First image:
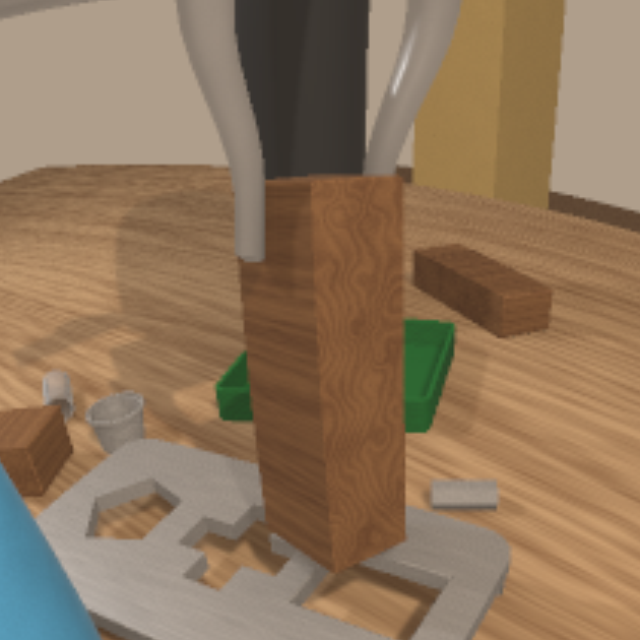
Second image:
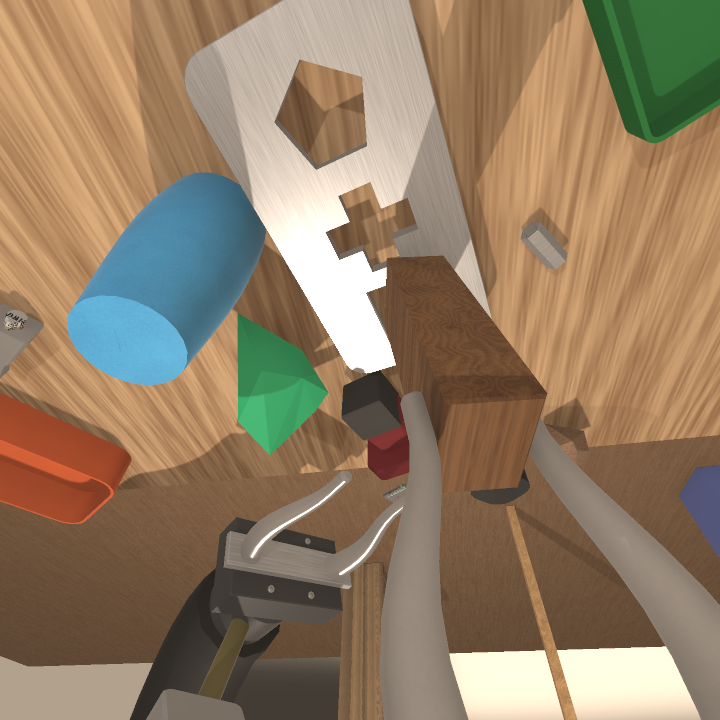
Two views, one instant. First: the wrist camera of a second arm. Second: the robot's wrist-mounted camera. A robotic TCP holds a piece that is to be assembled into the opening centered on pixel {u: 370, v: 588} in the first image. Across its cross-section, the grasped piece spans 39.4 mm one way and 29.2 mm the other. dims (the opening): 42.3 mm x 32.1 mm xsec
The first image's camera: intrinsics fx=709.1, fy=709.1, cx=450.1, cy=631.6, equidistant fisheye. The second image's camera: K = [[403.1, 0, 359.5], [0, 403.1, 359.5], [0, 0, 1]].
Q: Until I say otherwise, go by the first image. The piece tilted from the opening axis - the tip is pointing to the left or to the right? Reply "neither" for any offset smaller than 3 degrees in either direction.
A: neither
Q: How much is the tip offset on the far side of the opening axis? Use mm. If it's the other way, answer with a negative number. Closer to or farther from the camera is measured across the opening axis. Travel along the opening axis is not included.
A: 17
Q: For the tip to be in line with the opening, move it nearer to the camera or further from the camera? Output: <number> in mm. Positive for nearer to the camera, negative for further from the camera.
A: 17
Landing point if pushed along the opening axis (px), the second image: [411, 283]
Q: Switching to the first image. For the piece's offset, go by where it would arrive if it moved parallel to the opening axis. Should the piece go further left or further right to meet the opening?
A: right
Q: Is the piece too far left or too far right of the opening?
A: left
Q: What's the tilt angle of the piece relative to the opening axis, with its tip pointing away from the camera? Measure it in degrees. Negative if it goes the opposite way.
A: -9
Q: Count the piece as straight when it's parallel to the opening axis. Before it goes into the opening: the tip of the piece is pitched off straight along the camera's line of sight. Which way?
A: Toward the lens
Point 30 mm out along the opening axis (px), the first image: [365, 516]
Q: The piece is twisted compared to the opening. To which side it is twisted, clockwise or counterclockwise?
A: Clockwise
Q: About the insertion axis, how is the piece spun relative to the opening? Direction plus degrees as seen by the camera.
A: CW 23°
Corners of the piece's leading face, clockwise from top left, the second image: [388, 259], [440, 256], [434, 321], [386, 323]
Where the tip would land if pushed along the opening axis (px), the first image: [336, 556]
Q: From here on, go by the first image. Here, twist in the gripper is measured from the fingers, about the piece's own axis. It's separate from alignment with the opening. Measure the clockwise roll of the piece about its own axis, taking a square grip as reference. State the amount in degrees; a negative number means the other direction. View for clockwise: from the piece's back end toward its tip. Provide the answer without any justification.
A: -8
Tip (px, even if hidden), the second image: [412, 291]
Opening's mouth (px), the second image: [406, 313]
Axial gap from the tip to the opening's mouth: 9 mm
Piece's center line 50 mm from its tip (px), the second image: [434, 338]
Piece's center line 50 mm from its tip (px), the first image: [324, 395]
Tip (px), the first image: [334, 536]
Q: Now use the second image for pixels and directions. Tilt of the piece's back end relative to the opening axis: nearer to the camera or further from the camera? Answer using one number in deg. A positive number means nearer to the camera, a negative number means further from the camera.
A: 6
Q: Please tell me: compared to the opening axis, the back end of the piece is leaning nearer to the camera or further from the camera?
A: Nearer
